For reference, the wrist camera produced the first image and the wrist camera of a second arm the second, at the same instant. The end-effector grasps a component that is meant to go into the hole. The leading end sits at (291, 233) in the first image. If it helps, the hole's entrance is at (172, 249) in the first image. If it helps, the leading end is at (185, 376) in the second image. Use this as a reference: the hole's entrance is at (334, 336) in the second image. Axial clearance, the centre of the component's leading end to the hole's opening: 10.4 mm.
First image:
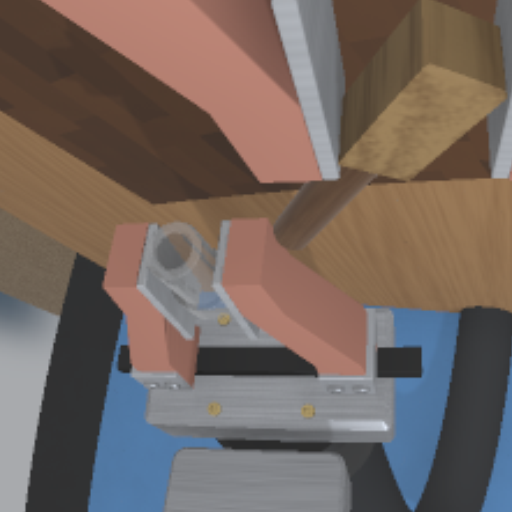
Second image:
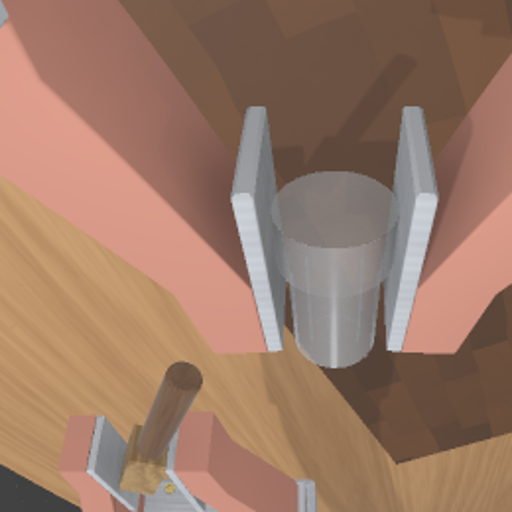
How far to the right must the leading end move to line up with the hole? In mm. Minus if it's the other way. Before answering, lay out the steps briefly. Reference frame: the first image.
Leading end at (291, 233), hole at (172, 249)
Gap along the axis ≈ 10.4 mm
Pushed straight in, it lands at (300, 252)
Its miss has a component of 129.2 px to the right
Scale that way ≈ 4.35 px/mm
Offset = 129.2 / 4.35 = 29.7 mm
Answer: -29.7
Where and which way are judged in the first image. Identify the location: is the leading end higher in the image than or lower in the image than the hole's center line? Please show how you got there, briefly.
Leading end at (291, 233), hole at (172, 249)
Gap along the axis ≈ 10.4 mm
Pushed straight in, it lands at (300, 252)
Its miss has a component of 5.0 px toward the bottom of the picture
Scale that way ≈ 4.33 px/mm
Offset = 5.0 / 4.33 = 1.2 mm
Answer: lower
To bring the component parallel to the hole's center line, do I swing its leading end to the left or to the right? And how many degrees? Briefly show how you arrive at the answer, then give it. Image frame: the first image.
Leading end at (291, 233)
50 mm back along its center line: (412, 99)
If it were straight, that would be at (217, 80)
The difference has a component of 189.7 px to the right
At about 7.87 px/mm, that's 189.7 / 7.87 = 24.1 mm
Its rear end leans asin(24.1 / 50) = 29° that way, so its leading end points to the left
Answer: right, 29°
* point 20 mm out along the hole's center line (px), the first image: (135, 213)
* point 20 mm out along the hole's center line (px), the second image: (334, 393)
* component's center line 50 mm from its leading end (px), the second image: (144, 461)
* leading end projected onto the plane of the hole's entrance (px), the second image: (171, 346)
